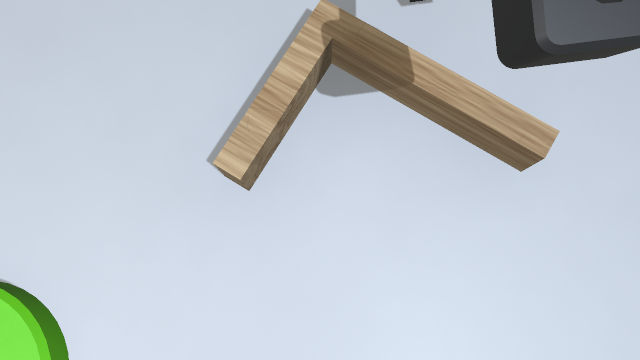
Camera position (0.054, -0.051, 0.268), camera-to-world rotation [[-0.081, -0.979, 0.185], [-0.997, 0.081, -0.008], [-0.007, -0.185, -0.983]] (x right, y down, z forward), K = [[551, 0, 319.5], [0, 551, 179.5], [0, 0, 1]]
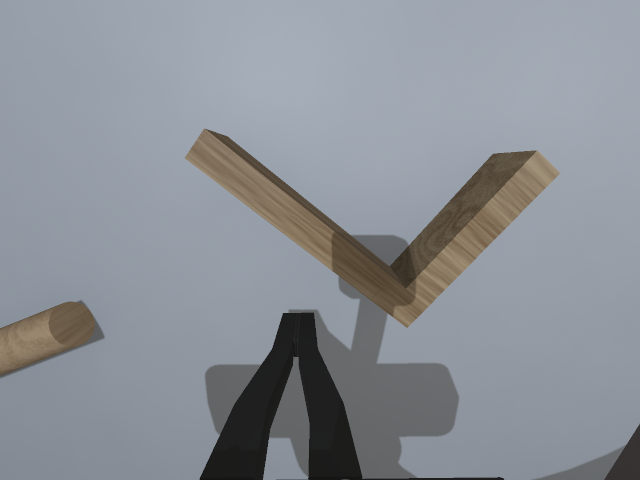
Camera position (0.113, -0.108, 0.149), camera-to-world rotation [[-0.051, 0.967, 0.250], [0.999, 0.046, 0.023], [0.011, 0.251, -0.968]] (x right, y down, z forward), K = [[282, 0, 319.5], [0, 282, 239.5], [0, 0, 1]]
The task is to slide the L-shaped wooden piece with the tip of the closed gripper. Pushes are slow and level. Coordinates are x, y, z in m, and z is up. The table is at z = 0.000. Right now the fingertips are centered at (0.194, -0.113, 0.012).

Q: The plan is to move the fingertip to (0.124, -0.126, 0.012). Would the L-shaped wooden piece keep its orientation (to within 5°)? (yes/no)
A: no

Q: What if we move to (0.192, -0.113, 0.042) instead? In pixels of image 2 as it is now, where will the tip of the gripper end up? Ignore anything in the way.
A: (294, 353)

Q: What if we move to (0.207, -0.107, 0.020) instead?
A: (309, 350)
